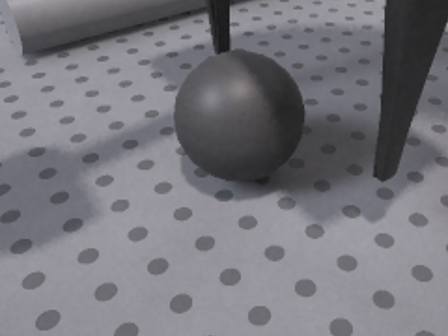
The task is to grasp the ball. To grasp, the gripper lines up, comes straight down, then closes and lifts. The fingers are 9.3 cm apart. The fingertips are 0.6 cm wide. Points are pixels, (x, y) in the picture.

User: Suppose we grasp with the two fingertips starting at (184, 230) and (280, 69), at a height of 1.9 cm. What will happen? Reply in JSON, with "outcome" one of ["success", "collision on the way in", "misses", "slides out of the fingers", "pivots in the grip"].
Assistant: {"outcome": "success"}
